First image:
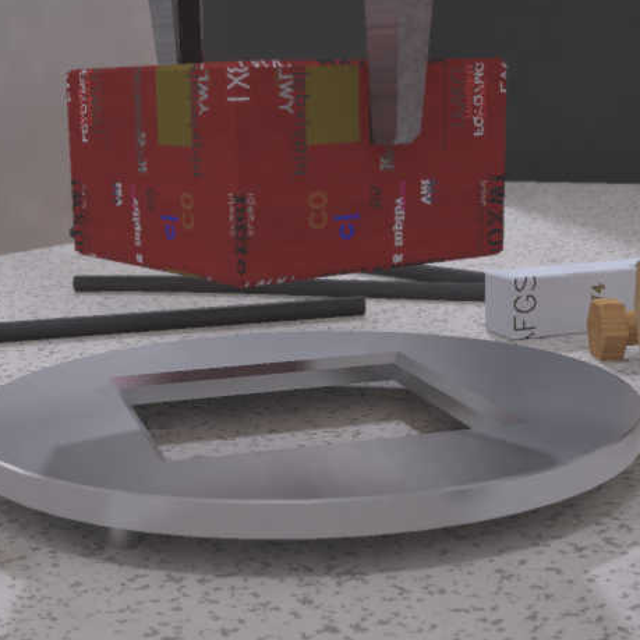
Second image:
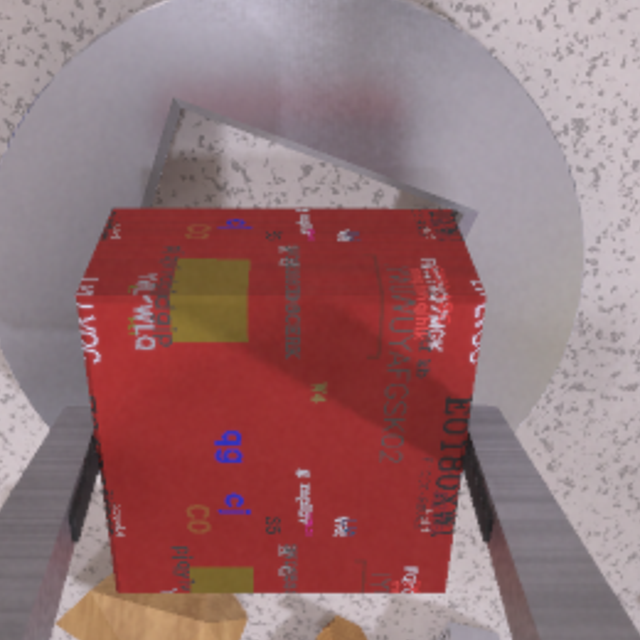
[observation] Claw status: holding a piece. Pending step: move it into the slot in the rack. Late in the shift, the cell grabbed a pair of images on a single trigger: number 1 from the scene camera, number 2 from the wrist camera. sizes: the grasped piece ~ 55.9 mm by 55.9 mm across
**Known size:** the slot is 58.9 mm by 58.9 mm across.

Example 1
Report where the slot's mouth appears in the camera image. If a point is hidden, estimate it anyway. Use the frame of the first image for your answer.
(298, 397)
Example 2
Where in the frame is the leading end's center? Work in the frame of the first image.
(282, 254)
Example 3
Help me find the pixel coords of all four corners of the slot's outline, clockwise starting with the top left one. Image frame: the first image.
(118, 378), (392, 353), (512, 421), (172, 457)
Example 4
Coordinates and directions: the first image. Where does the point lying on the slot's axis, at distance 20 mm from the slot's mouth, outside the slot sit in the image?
(295, 291)
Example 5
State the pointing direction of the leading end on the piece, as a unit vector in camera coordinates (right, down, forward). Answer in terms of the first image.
[0.02, 0.98, 0.21]
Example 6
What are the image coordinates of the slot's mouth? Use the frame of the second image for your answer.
(274, 296)
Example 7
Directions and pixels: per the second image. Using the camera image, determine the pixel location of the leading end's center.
(281, 353)
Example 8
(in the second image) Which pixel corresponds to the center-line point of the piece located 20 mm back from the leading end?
(281, 413)
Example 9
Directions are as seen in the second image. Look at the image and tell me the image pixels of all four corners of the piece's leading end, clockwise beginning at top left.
(119, 211), (444, 211), (417, 471), (145, 471)
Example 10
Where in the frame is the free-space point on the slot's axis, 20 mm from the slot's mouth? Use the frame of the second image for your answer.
(273, 342)
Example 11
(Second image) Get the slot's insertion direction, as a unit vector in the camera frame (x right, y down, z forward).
[0.00, -0.55, 0.84]
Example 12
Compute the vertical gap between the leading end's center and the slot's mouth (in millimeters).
26.9
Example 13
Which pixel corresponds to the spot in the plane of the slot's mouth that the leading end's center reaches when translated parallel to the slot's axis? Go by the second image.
(281, 290)
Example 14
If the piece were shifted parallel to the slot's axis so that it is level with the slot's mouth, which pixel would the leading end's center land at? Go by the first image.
(287, 397)
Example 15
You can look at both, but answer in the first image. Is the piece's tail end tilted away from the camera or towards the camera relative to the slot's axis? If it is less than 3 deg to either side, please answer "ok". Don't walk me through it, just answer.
ok
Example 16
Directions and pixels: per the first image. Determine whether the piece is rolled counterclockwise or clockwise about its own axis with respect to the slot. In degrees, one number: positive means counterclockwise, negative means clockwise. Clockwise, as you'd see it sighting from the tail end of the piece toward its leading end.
+20.4
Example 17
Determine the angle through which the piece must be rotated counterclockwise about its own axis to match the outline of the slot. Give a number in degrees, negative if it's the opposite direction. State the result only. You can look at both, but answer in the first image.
-20.4
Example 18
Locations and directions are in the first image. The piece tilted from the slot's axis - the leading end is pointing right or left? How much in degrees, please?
0.7 deg left
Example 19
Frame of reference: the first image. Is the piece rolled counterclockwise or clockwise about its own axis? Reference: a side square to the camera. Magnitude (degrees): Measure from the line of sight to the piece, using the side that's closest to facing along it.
35.6 deg counterclockwise
